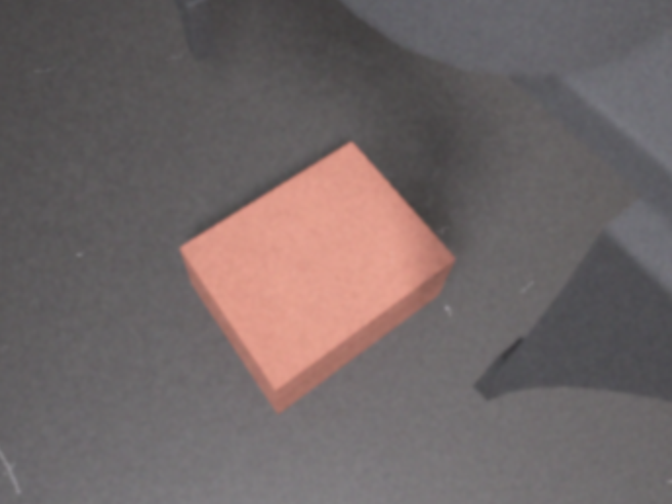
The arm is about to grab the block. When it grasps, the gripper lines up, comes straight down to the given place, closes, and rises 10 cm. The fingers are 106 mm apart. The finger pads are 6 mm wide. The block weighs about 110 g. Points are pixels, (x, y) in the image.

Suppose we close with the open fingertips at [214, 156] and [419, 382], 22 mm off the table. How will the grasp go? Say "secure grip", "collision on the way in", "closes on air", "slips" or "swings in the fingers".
secure grip
